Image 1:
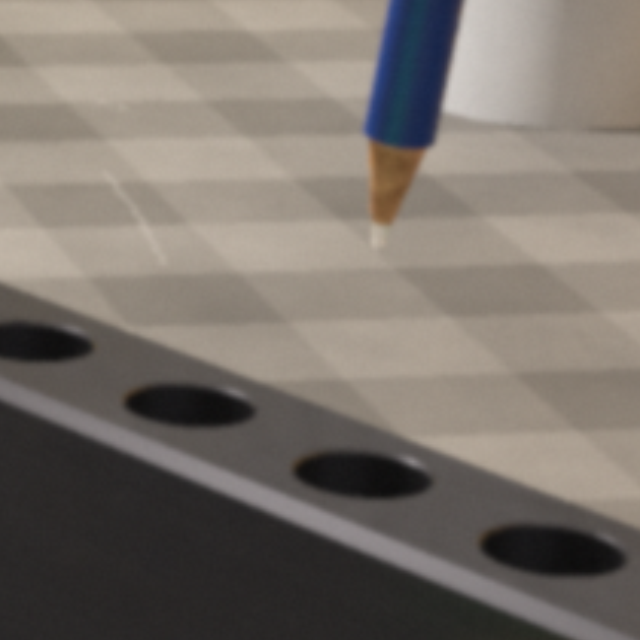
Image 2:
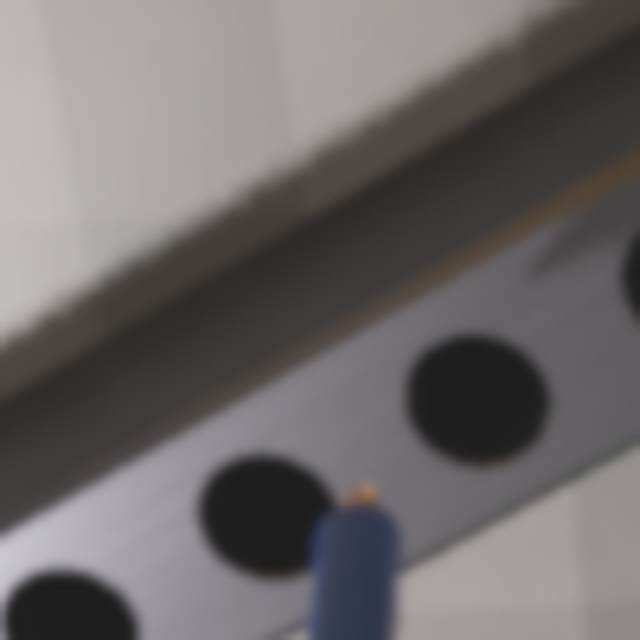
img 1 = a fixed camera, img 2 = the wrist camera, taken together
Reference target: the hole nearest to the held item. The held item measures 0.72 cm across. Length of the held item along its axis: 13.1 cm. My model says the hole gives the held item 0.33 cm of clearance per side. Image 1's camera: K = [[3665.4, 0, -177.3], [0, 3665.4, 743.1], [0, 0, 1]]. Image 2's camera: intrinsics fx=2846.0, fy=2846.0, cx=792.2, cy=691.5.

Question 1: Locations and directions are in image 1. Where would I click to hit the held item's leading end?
[376, 249]
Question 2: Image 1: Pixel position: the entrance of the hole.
[362, 473]
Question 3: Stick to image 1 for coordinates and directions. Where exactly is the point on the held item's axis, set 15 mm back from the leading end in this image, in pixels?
[405, 107]
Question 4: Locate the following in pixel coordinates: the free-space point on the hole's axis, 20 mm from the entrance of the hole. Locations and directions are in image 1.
[383, 282]
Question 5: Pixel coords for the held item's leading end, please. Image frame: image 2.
[364, 485]
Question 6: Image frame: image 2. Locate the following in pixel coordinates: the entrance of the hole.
[477, 401]
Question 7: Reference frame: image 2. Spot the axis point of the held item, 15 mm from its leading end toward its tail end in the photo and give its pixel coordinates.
[359, 554]
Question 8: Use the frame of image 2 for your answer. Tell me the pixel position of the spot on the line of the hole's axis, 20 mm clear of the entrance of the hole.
[455, 496]
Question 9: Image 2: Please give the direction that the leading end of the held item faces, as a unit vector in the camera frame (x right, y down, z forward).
[-0.10, -0.46, 0.88]
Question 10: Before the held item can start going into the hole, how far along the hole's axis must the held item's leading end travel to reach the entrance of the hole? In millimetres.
21 mm
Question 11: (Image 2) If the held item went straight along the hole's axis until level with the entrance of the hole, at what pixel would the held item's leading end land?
[393, 386]
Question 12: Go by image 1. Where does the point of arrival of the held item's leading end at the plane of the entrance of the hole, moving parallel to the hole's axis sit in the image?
[355, 446]
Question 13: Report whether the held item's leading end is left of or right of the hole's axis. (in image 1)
Left
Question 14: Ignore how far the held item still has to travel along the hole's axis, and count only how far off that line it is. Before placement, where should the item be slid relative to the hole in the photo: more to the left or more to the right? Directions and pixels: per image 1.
It should be slid more to the right.
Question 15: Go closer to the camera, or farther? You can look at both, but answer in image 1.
Closer.
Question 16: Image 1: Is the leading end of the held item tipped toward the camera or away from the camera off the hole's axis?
Away
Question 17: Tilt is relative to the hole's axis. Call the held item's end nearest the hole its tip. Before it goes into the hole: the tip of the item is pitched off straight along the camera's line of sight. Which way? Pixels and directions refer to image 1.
Away from the lens
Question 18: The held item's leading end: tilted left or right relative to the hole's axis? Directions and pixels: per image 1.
Left
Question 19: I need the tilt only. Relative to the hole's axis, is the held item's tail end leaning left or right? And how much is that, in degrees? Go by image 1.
Right, 5°
